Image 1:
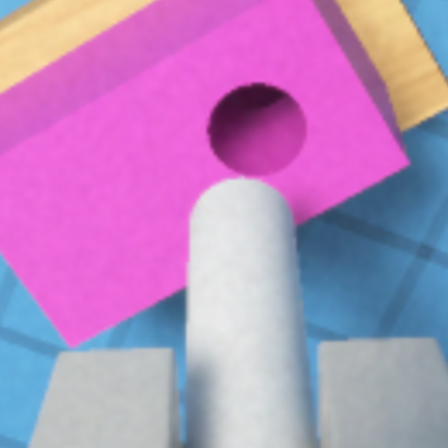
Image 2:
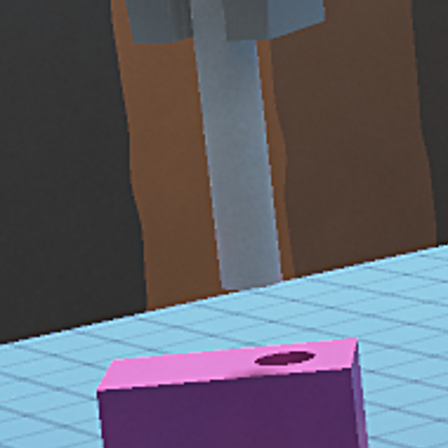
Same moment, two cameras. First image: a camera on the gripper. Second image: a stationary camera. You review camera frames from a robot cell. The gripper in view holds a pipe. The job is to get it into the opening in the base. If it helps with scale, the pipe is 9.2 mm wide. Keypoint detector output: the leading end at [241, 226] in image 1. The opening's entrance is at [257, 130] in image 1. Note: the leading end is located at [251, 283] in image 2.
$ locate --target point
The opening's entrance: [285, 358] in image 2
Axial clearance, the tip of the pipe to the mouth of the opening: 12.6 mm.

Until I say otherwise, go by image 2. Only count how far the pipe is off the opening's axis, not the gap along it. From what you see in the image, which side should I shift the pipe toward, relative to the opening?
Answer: The right
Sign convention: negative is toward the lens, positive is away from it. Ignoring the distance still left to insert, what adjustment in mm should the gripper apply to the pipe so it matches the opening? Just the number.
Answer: 2
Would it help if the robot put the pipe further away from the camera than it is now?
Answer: Yes
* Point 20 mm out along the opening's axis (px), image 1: [263, 217]
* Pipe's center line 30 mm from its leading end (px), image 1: [248, 400]
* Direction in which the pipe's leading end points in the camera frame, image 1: [0.02, -0.44, 0.90]
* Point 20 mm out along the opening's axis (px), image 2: [271, 230]
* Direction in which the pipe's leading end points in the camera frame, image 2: [0.10, 0.98, 0.19]
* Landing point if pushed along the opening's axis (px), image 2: [260, 364]
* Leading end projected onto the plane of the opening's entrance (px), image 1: [239, 171]
